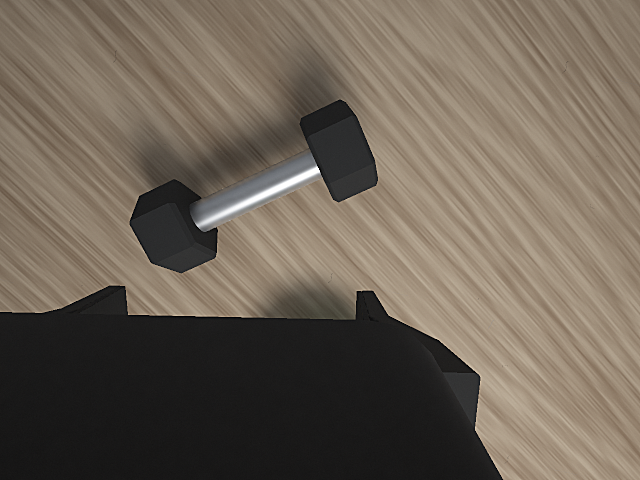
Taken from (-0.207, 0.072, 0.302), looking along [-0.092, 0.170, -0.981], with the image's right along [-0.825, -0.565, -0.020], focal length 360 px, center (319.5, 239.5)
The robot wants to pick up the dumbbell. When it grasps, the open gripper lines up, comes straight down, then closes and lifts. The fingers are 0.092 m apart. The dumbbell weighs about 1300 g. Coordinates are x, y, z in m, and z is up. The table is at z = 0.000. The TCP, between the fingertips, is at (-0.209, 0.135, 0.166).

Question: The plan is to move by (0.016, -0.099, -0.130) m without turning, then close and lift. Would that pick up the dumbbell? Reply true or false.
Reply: false

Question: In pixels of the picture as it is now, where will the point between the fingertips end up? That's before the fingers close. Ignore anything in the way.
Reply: (339, 114)

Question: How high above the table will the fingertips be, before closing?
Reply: 0.037 m
